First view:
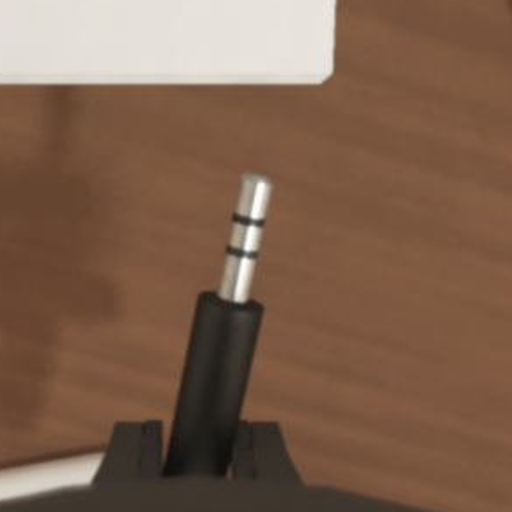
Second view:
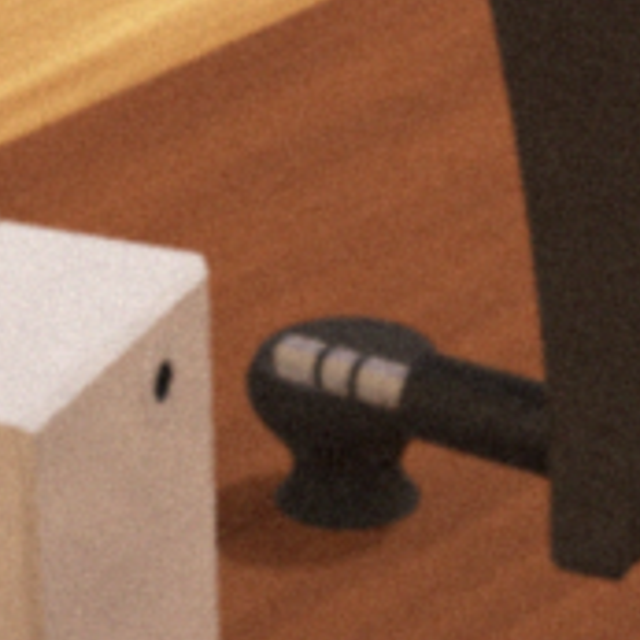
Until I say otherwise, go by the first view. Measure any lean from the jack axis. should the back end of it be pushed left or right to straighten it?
right
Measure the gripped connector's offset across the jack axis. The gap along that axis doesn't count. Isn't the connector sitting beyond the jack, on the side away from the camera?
No
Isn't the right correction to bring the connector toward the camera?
No
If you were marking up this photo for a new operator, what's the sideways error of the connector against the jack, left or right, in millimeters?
Right, 4 mm
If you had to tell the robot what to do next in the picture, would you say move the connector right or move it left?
I'd say move it left.
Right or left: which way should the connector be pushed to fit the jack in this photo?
It should be pushed to the left.
